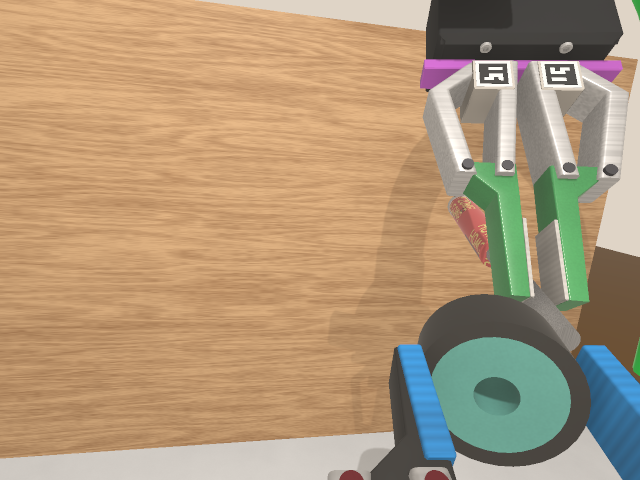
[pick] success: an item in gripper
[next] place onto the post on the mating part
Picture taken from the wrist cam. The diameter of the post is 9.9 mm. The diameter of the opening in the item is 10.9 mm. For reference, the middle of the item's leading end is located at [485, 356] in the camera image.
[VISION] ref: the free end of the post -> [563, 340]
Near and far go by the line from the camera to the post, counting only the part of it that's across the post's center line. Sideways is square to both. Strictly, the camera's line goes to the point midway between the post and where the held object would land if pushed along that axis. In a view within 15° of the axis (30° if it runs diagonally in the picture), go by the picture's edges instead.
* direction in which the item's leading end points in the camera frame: [0.29, -0.20, 0.93]
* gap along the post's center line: 9.6 mm
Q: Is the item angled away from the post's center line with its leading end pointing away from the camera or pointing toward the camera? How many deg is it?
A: away, 14°
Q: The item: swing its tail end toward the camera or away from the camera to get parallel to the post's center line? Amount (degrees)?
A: away, 14°
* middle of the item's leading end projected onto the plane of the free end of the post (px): [477, 336]
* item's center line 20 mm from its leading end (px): [496, 395]
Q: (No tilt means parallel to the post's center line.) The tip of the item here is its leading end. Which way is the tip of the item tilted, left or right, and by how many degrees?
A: Right, 2 degrees
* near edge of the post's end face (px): [557, 329]
